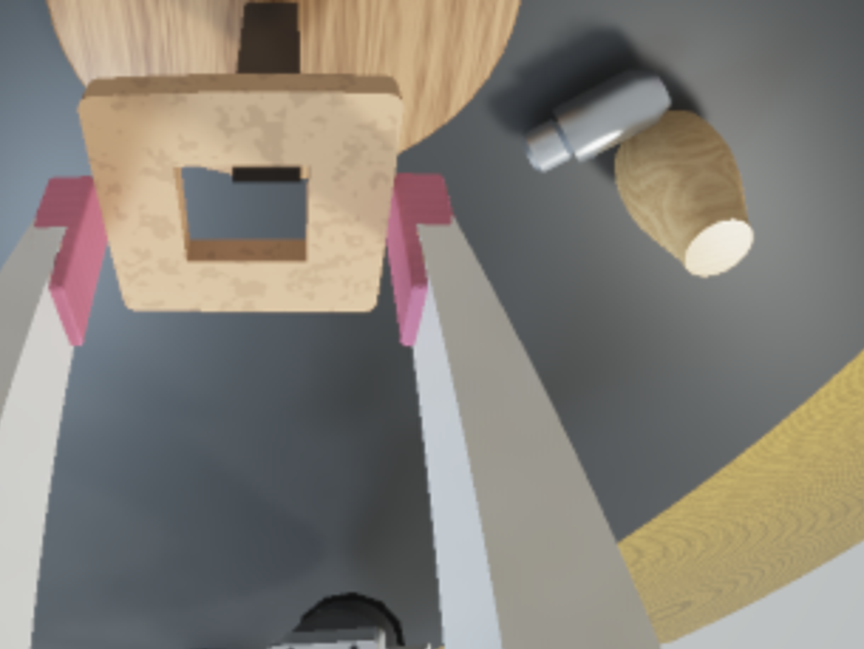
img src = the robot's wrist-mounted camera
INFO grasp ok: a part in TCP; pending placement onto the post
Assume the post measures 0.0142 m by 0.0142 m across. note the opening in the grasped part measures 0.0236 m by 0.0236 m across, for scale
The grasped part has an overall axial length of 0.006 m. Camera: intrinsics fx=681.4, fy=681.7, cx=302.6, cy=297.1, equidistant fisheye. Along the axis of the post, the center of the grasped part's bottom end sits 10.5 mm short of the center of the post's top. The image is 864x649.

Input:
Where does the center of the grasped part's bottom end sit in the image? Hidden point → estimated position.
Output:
(245, 194)
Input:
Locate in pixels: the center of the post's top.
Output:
(266, 155)
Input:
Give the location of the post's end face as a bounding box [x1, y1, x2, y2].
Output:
[229, 126, 302, 183]
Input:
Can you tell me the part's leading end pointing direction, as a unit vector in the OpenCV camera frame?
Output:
[-0.01, -0.75, 0.66]
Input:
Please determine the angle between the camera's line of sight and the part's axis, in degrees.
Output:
40.1°
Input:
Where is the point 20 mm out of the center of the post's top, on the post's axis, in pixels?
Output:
(264, 222)
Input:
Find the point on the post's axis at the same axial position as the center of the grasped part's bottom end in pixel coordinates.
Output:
(265, 188)
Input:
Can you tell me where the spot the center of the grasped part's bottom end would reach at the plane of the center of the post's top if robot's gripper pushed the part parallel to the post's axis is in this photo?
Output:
(247, 161)
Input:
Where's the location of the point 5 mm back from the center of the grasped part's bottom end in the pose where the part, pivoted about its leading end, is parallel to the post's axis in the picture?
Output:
(244, 212)
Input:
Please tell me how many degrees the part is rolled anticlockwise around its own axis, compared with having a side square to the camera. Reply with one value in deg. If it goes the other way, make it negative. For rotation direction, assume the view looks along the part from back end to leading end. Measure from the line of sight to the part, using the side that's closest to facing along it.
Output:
5.6
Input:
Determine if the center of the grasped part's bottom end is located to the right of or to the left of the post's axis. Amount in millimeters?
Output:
Left, 3.7 mm
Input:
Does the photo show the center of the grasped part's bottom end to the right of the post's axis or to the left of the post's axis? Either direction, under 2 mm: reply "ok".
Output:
Left
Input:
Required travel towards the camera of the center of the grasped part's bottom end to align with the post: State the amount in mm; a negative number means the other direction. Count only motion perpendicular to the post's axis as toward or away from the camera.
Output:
1.7
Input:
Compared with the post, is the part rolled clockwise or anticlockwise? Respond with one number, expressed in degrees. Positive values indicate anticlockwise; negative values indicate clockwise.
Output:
0.0
